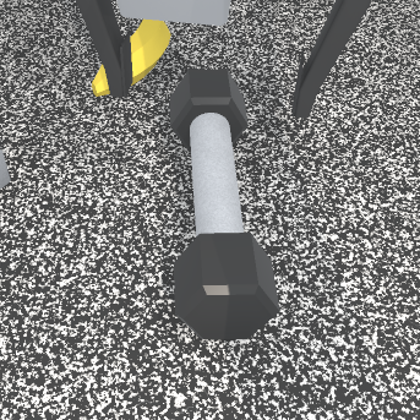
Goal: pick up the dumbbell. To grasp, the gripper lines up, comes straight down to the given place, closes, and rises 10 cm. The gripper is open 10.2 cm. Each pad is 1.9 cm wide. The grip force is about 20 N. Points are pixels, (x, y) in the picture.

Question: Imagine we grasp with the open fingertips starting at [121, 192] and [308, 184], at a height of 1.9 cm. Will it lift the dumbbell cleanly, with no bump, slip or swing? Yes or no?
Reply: Yes
